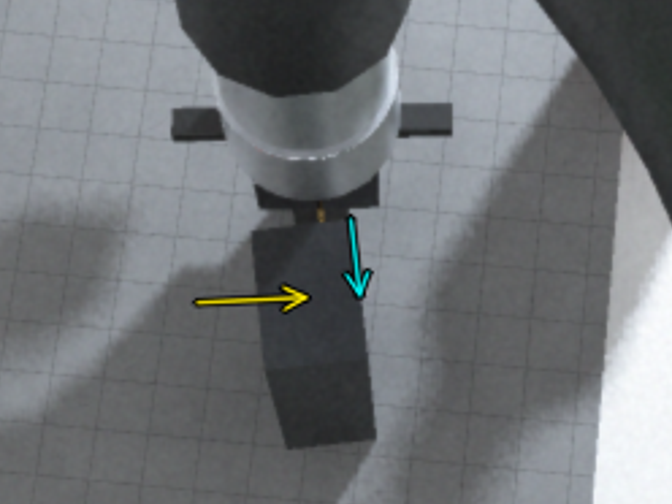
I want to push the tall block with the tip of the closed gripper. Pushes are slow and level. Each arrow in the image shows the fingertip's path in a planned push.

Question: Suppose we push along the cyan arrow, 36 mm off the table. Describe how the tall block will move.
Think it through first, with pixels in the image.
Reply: The push goes from (350, 218) to (359, 294).
In the image, it goes mostly down.
The center of mass is at (317, 341). Projected to the push's height, it's at (319, 352).
The push's line passes right of the center of mass.
Pushing down, right of the center of mass, turns it clockwise.
Answer: It slides, and turns clockwise by about 5° (seen from above).
